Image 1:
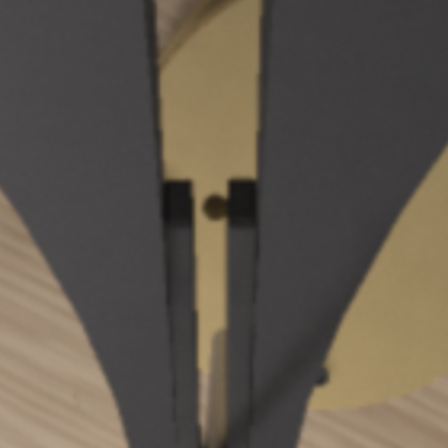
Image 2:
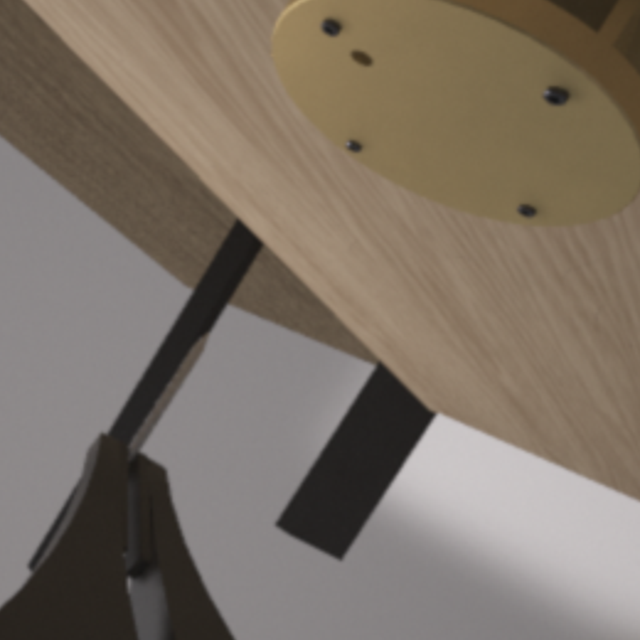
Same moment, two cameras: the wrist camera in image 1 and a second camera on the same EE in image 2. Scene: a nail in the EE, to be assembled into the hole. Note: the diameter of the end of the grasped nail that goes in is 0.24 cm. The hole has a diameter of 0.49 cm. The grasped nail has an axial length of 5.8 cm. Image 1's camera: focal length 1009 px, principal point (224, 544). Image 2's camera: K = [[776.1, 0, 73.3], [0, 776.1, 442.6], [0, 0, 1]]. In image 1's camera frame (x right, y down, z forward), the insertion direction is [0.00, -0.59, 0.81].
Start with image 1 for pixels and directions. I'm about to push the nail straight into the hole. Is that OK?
No. Move the nail 1 mm left and 4 mm away from the camera. Then push it straight in.
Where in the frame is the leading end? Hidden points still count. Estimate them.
(222, 328)
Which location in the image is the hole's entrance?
(215, 207)
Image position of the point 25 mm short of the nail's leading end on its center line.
(215, 423)
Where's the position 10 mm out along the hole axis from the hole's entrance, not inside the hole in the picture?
(215, 226)
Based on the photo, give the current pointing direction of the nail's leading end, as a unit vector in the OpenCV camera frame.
[0.03, -0.58, 0.81]
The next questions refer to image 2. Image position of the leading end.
(208, 333)
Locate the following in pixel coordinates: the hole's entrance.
(361, 58)
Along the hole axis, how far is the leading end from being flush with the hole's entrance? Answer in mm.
62 mm
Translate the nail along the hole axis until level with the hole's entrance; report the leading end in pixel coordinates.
(378, 55)
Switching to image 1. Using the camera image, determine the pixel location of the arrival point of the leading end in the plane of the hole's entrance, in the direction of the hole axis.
(222, 182)
